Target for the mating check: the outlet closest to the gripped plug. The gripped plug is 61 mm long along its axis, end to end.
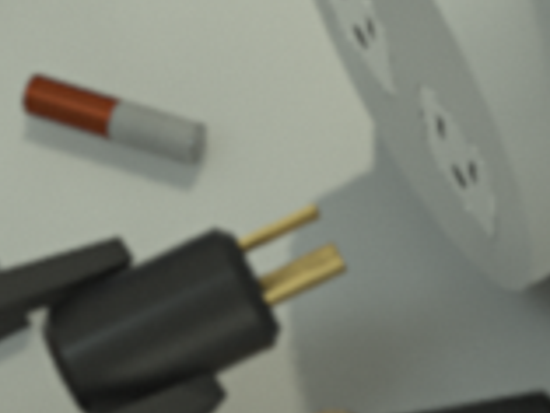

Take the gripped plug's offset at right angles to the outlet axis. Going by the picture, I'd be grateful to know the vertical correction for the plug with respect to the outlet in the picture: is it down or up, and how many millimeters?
Up, 2.8 mm
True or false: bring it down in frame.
False
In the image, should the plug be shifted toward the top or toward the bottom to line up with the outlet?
Toward the top
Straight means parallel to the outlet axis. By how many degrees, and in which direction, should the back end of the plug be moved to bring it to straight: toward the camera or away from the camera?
9°, toward the camera
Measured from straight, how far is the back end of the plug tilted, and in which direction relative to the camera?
9°, away from the camera
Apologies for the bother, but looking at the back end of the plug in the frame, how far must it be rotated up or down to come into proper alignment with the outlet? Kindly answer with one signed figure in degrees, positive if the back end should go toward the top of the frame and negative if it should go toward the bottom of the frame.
-2°
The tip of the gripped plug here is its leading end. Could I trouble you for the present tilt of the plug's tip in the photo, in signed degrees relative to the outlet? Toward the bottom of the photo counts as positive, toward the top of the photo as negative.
+2°
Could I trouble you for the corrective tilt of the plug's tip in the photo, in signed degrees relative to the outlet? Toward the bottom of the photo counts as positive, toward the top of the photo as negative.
-2°
